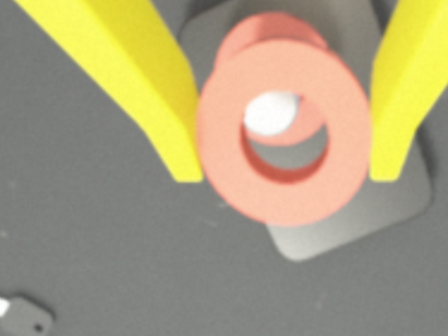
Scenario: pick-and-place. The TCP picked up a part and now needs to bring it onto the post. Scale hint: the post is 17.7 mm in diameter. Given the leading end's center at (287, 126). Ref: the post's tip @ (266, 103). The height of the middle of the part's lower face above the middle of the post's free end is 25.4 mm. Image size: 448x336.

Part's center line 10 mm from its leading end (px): (285, 137)
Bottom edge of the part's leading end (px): (291, 206)
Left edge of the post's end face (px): (238, 104)
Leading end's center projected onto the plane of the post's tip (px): (292, 106)
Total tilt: 0°
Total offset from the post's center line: 7.0 mm
